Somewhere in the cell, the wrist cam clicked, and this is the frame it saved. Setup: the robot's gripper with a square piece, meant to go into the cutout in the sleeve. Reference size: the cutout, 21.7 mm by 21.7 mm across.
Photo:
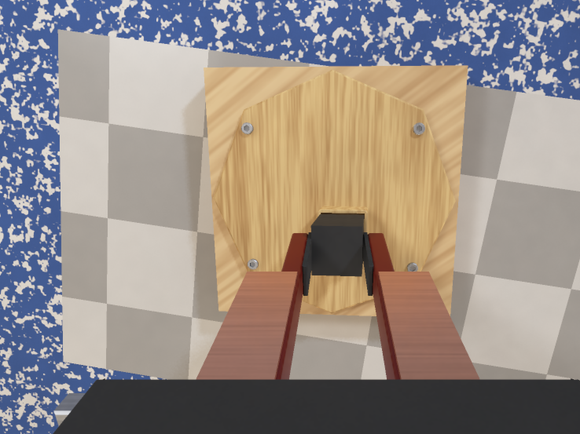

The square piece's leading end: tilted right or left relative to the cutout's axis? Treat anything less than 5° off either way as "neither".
neither
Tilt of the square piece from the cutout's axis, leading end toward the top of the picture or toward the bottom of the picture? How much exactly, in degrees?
0°
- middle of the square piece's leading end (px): [341, 236]
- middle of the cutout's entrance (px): [342, 234]
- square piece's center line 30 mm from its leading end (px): [337, 250]
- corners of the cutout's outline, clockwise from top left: [320, 212], [364, 213], [363, 256], [320, 255]
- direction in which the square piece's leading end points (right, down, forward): [0.08, -0.23, 0.97]
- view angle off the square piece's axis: 12°
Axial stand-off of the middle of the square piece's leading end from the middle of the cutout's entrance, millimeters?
Unclear when looking along the axis: probably 0 to 21 mm. A look from the side would help.
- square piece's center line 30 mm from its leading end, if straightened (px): [337, 250]
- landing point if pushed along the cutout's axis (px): [342, 234]
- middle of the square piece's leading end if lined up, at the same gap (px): [341, 236]
